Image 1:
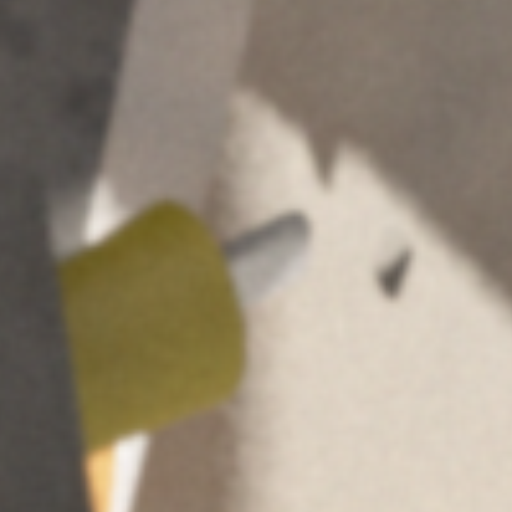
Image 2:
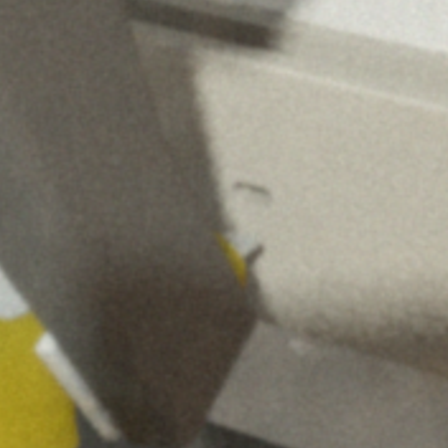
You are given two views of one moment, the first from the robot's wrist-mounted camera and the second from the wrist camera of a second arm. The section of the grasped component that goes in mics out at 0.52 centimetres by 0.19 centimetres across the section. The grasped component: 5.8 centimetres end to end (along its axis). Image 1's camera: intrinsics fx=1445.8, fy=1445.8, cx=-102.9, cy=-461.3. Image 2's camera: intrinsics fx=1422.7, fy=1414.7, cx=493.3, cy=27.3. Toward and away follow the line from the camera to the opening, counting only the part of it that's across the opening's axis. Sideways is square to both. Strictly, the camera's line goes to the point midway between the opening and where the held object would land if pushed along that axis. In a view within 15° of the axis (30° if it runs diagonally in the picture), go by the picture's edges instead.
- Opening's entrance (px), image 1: [392, 261]
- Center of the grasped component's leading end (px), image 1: [300, 242]
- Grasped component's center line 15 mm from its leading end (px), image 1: [122, 333]
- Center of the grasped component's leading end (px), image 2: [241, 239]
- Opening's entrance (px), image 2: [252, 195]
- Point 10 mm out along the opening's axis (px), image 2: [205, 234]
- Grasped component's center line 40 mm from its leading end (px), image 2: [14, 379]
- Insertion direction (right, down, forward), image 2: [0.41, -0.36, 0.84]
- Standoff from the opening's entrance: 4.4 mm
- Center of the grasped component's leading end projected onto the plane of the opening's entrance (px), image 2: [261, 222]
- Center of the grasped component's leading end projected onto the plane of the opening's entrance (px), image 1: [355, 227]
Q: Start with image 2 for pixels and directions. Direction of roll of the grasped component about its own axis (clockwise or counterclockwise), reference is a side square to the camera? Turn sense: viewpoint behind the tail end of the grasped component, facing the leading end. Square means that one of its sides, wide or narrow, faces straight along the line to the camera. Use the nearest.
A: Clockwise
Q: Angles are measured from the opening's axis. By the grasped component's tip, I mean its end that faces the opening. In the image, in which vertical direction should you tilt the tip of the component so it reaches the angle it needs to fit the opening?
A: Up
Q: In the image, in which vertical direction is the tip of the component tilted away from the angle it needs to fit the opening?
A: Down
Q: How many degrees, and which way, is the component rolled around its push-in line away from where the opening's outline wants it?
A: 9° counterclockwise.
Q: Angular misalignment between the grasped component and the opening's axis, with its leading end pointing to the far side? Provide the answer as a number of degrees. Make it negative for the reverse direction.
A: 8
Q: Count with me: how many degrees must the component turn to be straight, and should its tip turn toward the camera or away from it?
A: 8 degrees, toward the camera.
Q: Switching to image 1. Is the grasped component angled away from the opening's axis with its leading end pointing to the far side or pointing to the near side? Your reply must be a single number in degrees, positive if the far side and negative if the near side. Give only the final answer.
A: 5
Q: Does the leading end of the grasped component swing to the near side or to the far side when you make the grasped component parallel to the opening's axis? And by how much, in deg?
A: Near side, 5°
